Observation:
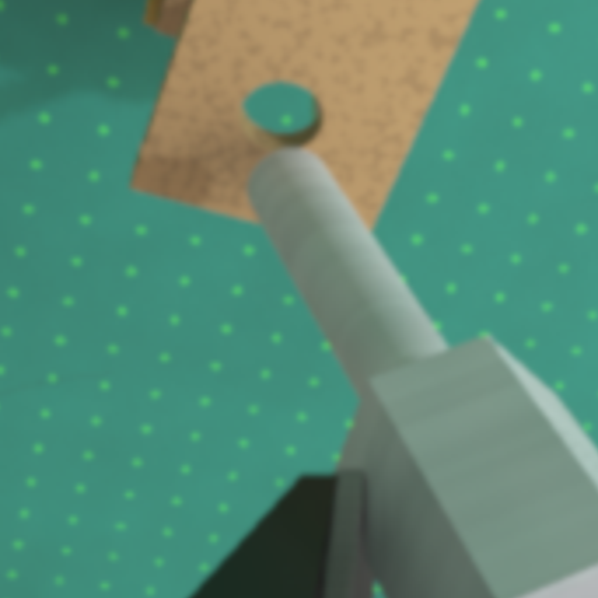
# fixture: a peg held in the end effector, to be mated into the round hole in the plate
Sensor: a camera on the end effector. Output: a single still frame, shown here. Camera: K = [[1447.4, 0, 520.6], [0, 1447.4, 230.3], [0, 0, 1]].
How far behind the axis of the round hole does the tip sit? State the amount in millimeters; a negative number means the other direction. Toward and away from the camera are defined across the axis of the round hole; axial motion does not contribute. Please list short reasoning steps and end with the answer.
Tip at (287, 185), round hole at (281, 116)
Gap along the axis ≈ 7.9 mm
Pushed straight in, it lands at (288, 145)
Its miss has a component of 28.1 px away from the viewer
Scale that way ≈ 7.5 px/mm
Offset = 28.1 / 7.5 = 3.7 mm
Answer: 3.7
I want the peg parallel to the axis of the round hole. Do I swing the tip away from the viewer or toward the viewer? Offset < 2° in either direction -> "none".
toward
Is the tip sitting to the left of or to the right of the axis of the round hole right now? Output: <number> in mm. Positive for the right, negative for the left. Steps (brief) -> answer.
Tip at (287, 185), round hole at (281, 116)
Gap along the axis ≈ 7.9 mm
Pushed straight in, it lands at (288, 145)
Its miss has a component of 6.5 px to the right
Scale that way ≈ 9.06 px/mm
Offset = 6.5 / 9.06 = 0.7 mm
Answer: 0.7
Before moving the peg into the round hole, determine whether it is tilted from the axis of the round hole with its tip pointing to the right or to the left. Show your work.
Tip at (287, 185)
50 mm back along its center line: (458, 460)
If it were straight, that would be at (283, 541)
The difference has a component of 172.3 px to the right
At about 12.35 px/mm, that's 172.3 / 12.35 = 14.0 mm
Its rear end leans asin(14.0 / 50) = 16° that way, so its tip points to the left
Answer: left
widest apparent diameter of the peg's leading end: 83 px
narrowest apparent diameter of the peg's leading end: 70 px
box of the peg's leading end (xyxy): [247, 148, 327, 221]
